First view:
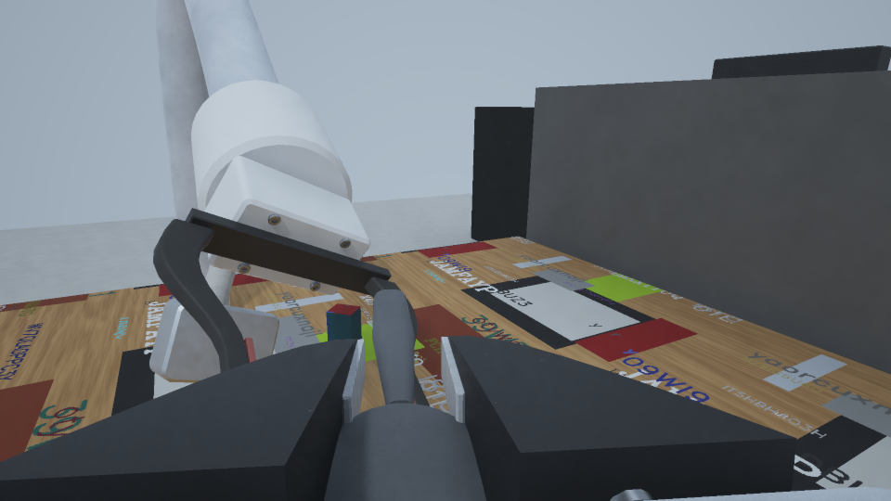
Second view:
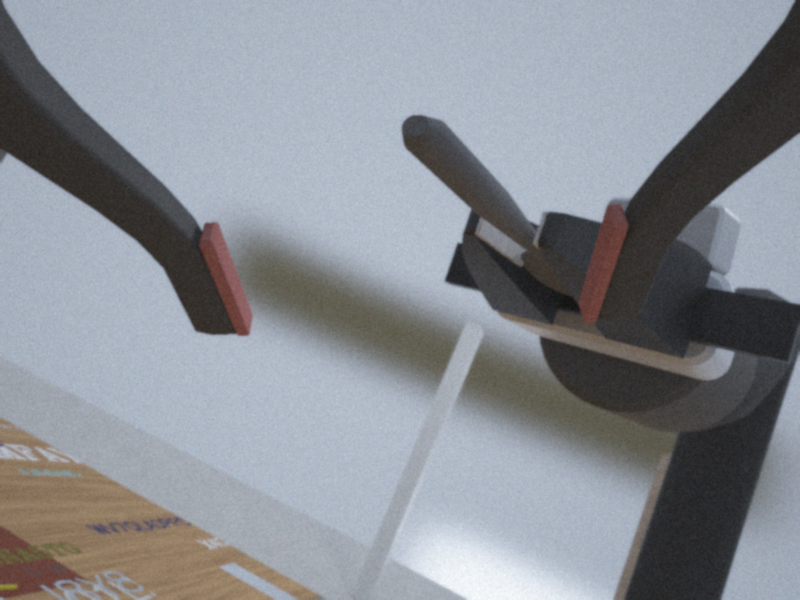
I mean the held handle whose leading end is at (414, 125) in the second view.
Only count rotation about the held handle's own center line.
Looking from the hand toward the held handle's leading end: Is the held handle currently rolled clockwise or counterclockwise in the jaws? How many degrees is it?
clockwise, 2°
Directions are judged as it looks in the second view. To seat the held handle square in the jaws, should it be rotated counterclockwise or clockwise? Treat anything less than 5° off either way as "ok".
ok
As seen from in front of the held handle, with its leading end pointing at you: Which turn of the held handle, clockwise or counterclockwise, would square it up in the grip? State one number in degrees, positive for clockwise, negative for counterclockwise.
2
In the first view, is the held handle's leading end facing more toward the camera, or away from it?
away
